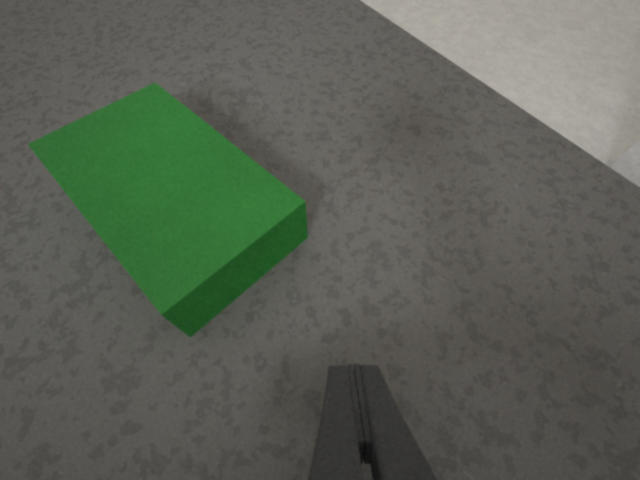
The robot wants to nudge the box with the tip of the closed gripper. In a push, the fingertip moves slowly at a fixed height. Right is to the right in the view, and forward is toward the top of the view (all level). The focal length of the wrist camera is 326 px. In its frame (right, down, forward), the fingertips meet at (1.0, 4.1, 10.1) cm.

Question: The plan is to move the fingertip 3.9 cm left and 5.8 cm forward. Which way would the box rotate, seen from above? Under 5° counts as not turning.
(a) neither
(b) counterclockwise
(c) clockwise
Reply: b
